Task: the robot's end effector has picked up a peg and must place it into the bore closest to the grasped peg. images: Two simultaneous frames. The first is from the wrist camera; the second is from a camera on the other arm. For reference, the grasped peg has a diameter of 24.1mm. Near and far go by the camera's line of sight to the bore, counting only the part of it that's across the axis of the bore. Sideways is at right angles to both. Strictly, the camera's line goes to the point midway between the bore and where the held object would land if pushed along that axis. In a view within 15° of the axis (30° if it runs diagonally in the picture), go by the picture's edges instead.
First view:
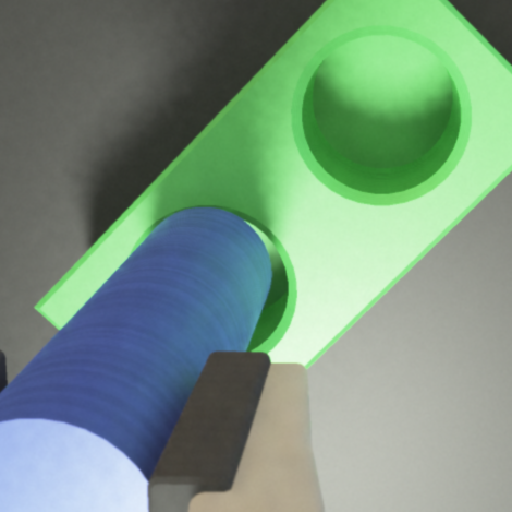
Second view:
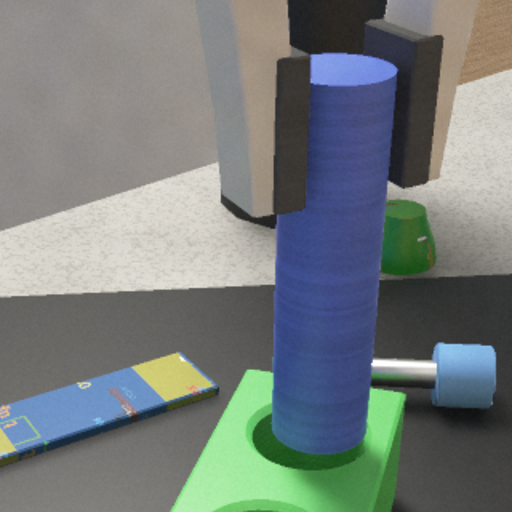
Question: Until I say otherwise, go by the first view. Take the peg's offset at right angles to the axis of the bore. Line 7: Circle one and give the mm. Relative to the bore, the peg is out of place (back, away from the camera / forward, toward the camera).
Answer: Forward, toward the camera, 5 mm
